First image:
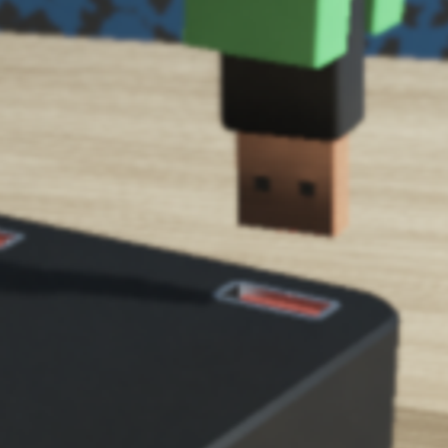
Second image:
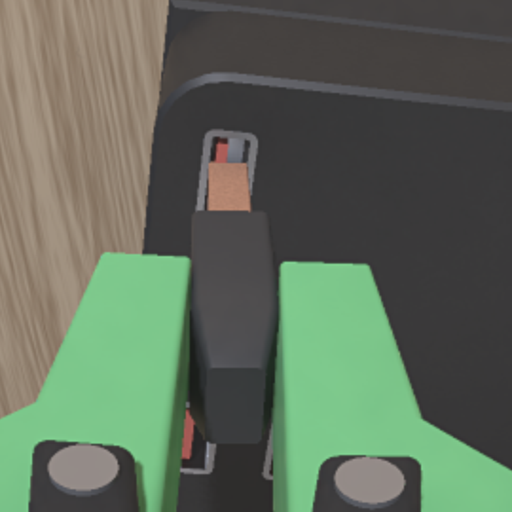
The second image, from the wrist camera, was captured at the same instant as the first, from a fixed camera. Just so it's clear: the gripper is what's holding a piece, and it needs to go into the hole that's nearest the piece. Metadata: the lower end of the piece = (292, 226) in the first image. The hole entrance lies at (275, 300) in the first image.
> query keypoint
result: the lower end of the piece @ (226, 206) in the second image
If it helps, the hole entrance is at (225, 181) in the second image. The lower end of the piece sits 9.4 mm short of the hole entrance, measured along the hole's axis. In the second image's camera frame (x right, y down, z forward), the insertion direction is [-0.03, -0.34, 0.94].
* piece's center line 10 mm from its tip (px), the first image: (291, 144)
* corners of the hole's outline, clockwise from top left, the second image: (212, 135), (250, 140), (239, 225), (202, 222)

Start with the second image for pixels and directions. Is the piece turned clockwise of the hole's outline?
No.
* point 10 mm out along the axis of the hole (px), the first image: (279, 219)

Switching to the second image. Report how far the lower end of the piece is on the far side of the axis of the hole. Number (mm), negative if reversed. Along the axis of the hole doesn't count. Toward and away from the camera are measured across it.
-2
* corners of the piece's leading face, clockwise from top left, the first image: (236, 227), (251, 214), (349, 226), (335, 239)
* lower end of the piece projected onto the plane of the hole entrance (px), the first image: (289, 302)
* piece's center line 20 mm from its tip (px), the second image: (230, 311)
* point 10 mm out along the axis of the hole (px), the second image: (225, 221)

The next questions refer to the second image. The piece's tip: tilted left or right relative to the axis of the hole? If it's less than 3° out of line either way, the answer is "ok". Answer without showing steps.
ok

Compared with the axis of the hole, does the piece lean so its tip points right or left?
left

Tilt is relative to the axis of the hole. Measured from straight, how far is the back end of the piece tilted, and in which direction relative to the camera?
3°, away from the camera

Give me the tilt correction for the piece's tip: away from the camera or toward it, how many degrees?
Away from the camera, 3°
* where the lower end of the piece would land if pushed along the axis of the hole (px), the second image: (227, 170)
